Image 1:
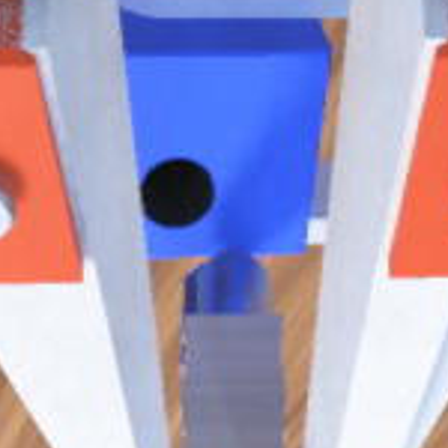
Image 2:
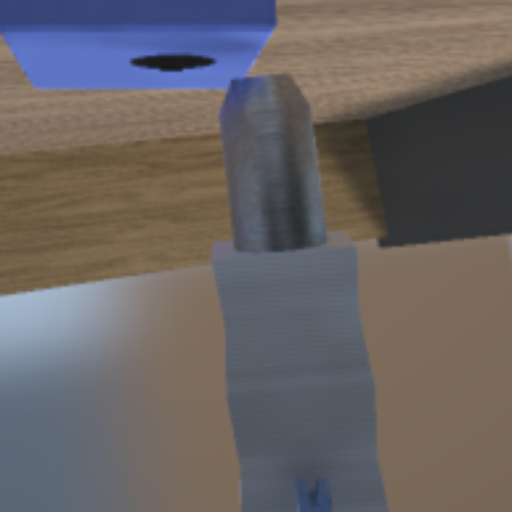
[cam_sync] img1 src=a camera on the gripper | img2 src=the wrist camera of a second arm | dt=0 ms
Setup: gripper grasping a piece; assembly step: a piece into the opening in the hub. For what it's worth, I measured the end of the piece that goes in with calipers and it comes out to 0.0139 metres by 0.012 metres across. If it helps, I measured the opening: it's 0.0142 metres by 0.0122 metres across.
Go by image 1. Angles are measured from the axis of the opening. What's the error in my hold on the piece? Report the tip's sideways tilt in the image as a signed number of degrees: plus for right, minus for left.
9°
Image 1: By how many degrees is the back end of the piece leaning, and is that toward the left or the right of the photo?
9°, toward the left.
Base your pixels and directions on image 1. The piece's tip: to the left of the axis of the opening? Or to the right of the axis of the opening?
right
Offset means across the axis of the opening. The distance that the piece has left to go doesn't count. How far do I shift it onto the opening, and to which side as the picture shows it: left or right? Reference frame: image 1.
6.1 mm to the left
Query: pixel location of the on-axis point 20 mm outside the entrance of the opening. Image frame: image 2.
[174, 208]
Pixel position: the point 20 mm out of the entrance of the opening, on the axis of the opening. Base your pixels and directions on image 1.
[192, 267]
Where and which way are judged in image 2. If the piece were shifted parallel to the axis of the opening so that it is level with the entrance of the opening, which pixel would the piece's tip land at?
[259, 49]
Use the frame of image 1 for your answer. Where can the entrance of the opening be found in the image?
[176, 194]
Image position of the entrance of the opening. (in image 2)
[172, 62]
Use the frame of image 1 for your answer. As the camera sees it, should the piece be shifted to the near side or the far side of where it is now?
the near side
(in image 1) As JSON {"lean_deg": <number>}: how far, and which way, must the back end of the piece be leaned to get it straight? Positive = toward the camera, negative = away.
{"lean_deg": 4}
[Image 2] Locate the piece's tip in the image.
[260, 76]
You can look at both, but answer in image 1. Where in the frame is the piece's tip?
[233, 266]
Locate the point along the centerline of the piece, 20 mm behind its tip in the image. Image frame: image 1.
[233, 352]
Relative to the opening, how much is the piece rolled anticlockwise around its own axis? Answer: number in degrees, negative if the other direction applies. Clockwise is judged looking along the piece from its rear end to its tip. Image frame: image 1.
5
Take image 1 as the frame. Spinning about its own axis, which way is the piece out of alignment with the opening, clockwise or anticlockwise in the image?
It's out anticlockwise.
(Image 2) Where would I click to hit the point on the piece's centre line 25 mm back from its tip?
[283, 272]
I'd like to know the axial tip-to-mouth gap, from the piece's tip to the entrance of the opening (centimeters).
0.35
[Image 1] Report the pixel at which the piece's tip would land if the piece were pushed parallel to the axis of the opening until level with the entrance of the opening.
[230, 254]
